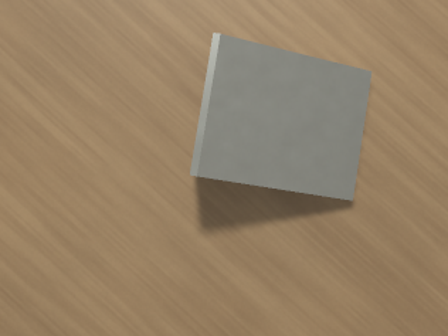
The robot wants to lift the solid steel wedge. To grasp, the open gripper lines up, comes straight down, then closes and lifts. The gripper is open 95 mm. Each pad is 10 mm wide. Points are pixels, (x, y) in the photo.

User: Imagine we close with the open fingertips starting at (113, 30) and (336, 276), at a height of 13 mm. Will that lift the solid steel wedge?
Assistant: No.
